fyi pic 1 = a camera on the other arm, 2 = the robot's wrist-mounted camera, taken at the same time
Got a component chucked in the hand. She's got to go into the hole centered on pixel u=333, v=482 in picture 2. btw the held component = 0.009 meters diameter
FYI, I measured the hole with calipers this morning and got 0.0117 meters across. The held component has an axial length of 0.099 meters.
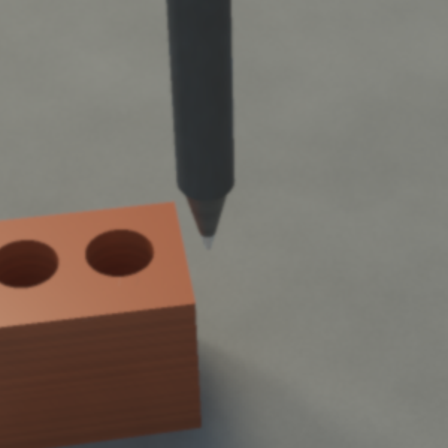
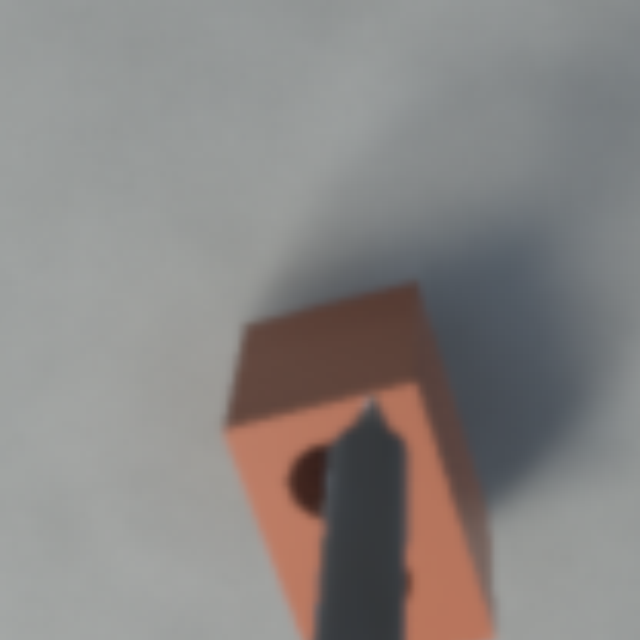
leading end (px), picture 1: [208, 247]
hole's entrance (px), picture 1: [119, 252]
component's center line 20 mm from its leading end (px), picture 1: [204, 151]
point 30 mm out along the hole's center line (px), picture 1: [105, 109]
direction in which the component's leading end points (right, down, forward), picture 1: [-0.05, 0.63, 0.77]
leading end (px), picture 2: [372, 400]
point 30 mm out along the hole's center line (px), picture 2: [321, 612]
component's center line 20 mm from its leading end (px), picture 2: [367, 482]
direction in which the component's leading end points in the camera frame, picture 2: [0.00, -0.59, 0.81]
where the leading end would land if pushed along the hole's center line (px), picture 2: [374, 371]
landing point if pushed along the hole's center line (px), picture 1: [209, 282]

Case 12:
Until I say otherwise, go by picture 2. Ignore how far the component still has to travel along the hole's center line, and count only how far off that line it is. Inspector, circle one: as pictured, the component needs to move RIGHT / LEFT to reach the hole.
Left

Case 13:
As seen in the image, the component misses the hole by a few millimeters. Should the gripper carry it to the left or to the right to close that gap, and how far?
To the left, 4.1 mm

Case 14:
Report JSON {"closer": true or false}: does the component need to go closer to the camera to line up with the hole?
{"closer": false}

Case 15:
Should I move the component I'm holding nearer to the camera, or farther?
I should move it farther.
